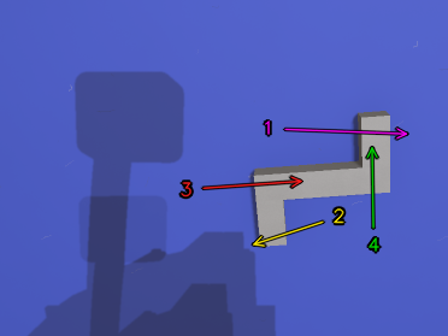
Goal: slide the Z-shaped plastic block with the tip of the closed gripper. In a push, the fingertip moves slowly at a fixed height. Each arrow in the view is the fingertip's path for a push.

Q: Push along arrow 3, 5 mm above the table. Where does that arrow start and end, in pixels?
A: From (203, 188) to (301, 181)

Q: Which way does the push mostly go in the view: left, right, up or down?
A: right

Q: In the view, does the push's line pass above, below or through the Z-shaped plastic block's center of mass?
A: Through it

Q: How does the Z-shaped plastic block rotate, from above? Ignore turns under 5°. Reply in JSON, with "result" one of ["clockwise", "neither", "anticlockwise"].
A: {"result": "neither"}
